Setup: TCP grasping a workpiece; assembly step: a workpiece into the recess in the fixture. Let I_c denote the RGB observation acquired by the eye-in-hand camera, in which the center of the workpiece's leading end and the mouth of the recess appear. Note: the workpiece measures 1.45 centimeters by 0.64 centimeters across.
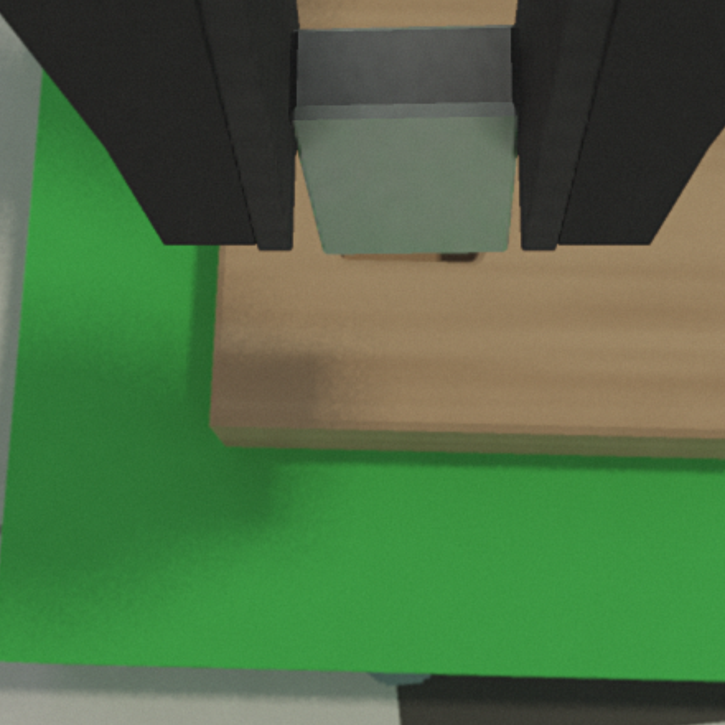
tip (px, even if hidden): (415, 218)
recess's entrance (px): (409, 225)
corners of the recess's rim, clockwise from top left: (339, 190), (480, 193), (479, 260), (337, 257)
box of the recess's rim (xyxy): [337, 190, 480, 260]
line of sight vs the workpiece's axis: 25°
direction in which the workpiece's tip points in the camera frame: [0.04, 0.26, 0.96]
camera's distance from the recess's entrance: 14.5 cm
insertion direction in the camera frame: [0.00, 0.19, 0.98]
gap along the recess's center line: 42.5 mm
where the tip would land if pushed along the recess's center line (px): (414, 356)

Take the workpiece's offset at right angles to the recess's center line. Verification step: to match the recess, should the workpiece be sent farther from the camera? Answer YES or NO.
YES

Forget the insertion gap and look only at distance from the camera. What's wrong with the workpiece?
Too close to the camera.

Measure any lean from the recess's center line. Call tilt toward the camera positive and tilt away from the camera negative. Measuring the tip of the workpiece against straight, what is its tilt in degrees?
+4°

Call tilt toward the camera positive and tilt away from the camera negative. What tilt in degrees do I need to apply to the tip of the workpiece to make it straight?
-4°

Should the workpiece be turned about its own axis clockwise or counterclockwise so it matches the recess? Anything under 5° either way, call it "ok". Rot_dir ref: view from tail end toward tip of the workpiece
ok
